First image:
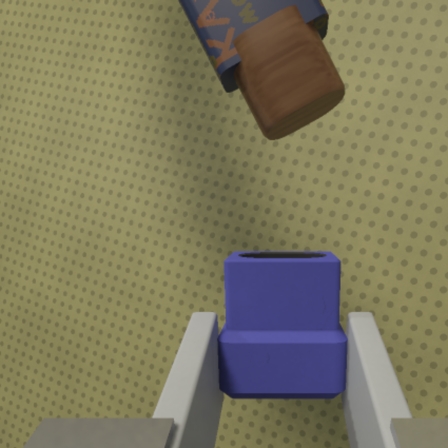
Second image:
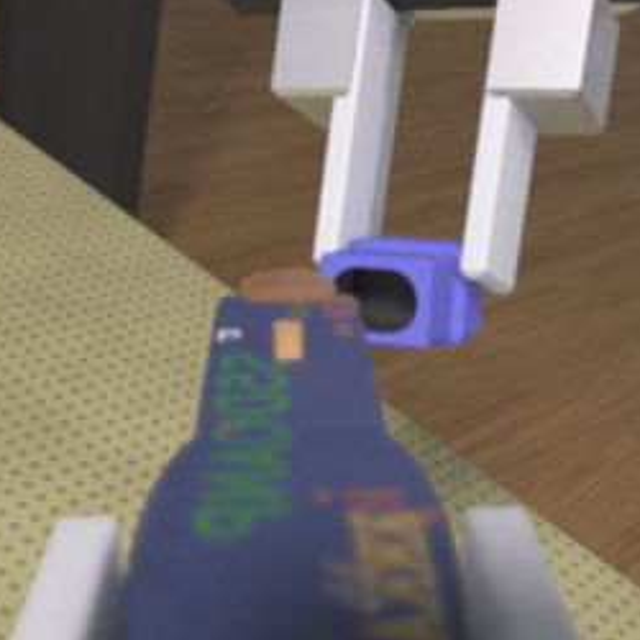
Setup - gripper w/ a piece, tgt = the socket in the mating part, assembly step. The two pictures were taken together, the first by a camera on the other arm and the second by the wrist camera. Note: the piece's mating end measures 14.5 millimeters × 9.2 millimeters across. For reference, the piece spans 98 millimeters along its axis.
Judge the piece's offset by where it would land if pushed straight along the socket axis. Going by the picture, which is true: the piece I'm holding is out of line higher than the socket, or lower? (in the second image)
higher

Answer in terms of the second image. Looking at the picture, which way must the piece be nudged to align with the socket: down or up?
Down

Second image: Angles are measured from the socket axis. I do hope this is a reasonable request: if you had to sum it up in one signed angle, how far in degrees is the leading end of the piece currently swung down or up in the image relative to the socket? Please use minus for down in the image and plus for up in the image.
+17°

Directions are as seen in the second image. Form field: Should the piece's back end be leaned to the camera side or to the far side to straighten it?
The back end should be leaned 25° to the far side.

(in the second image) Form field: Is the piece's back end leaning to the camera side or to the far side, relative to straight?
The back end leans 25° to the camera side.

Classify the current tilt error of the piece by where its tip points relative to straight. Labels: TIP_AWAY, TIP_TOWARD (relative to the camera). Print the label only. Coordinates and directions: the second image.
TIP_AWAY

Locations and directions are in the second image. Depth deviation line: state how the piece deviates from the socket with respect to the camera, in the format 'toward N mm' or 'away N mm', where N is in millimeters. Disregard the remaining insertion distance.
away 3 mm

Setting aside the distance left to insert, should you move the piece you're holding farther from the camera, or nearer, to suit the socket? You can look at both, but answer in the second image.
Nearer
